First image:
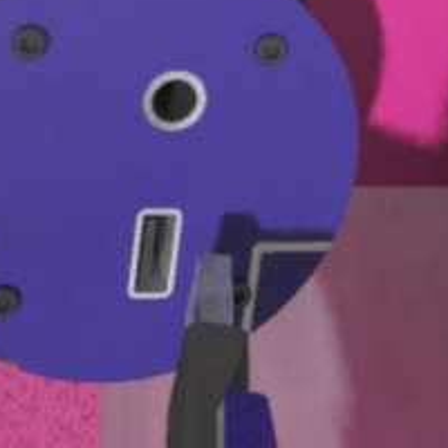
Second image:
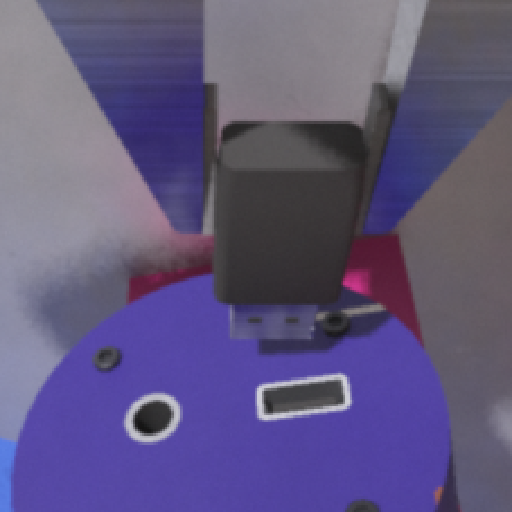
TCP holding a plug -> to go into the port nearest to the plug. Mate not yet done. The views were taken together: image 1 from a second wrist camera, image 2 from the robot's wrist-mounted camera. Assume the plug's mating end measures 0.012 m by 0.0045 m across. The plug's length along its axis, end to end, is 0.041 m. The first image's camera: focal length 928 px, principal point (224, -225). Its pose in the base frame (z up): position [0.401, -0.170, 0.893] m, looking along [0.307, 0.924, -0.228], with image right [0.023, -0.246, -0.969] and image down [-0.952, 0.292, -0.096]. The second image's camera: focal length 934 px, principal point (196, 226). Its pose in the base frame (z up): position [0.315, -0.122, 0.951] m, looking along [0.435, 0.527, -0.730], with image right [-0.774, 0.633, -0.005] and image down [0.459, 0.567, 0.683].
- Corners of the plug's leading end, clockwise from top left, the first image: (199, 250), (232, 254), (217, 319), (185, 315)
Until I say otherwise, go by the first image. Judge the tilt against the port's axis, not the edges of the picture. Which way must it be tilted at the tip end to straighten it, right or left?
left
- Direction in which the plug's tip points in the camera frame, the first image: [0.00, -0.35, 0.94]
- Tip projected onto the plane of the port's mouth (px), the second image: (282, 370)
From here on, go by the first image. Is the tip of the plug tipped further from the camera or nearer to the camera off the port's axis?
Nearer
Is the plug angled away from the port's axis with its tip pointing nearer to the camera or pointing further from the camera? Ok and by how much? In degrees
Nearer, 9°
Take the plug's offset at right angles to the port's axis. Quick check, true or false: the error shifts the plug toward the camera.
True
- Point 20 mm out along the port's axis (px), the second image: (279, 312)
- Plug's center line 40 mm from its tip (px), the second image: (292, 150)
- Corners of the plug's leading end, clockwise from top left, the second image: (229, 314), (309, 314), (311, 340), (230, 340)
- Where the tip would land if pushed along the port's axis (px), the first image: (194, 235)
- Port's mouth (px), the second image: (302, 397)
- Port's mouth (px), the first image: (155, 253)
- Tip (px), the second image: (270, 327)
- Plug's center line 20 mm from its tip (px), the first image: (206, 436)
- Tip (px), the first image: (208, 285)
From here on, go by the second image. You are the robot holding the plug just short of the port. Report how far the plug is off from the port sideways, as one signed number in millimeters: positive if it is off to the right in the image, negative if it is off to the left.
-1.9 mm
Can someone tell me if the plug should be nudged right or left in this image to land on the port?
It should be nudged right.
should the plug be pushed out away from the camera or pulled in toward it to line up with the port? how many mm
pulled in toward the camera, 5.9 mm
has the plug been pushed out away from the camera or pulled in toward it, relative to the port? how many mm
pushed out away from the camera, 5.9 mm
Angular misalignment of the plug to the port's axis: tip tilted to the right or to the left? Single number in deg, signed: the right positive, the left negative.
-12
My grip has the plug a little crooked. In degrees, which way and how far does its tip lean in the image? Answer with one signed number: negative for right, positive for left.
12°
